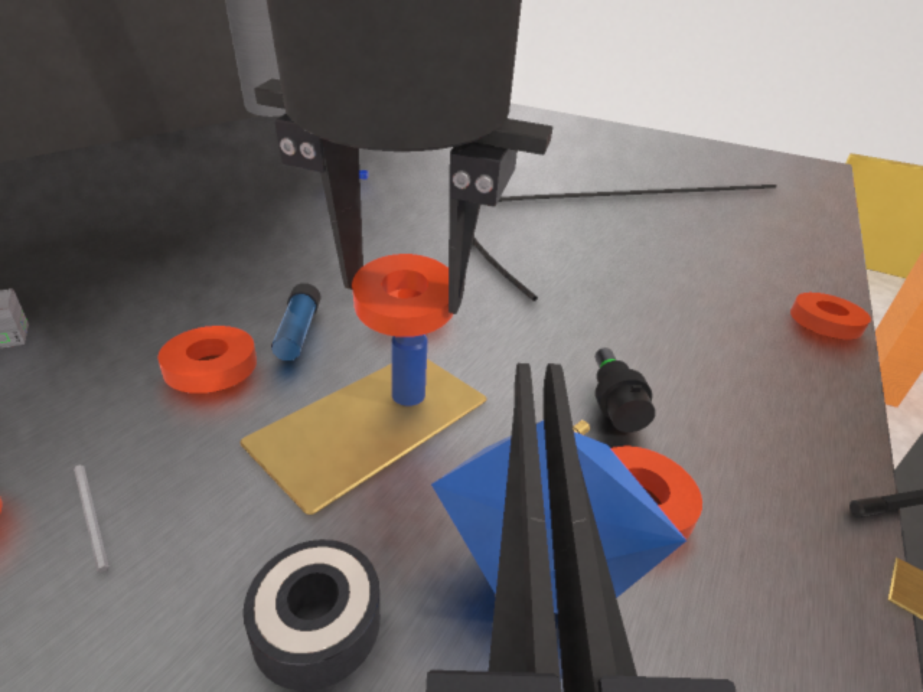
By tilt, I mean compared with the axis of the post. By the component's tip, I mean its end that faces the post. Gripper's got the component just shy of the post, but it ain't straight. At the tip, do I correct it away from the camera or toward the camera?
Toward
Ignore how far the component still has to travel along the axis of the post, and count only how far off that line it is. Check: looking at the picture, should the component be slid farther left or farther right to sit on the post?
Farther right
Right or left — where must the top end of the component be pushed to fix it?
It must be pushed to the right.
